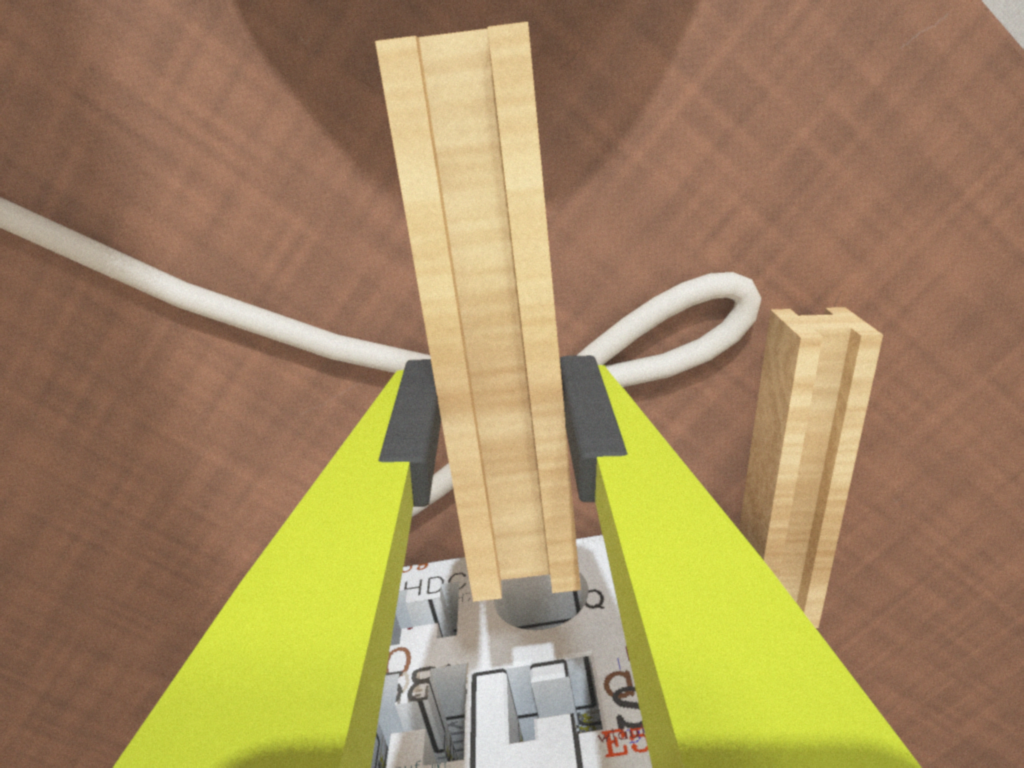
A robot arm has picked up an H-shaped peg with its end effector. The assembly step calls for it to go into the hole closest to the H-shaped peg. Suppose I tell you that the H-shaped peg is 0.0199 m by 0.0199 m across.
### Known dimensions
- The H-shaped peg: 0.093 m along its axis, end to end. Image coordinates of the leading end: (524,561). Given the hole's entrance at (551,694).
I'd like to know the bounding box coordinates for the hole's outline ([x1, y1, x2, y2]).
[506, 655, 601, 739]
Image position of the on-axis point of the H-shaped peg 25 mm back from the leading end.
(510,450)
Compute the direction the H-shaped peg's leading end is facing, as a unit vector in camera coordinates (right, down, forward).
[0.11, 0.90, 0.41]
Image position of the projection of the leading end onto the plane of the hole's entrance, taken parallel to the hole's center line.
(555,708)
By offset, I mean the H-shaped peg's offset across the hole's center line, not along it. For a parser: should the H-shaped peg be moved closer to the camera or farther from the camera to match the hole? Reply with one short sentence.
It should be moved farther from the camera.
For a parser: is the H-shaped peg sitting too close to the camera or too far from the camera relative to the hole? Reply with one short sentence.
It is too close to the camera.
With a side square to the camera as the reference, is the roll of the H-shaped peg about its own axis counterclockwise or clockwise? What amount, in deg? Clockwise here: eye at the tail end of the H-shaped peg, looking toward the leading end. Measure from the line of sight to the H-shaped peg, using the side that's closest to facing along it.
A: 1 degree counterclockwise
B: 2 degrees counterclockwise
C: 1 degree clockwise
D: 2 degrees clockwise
D
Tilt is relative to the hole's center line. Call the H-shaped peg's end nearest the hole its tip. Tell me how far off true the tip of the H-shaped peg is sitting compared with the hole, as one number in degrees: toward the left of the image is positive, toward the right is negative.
3°
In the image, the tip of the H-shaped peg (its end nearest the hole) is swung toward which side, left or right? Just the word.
left
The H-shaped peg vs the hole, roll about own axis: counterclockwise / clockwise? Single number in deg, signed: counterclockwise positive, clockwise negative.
0
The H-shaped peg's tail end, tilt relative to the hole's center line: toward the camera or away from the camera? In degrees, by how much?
1 degree away
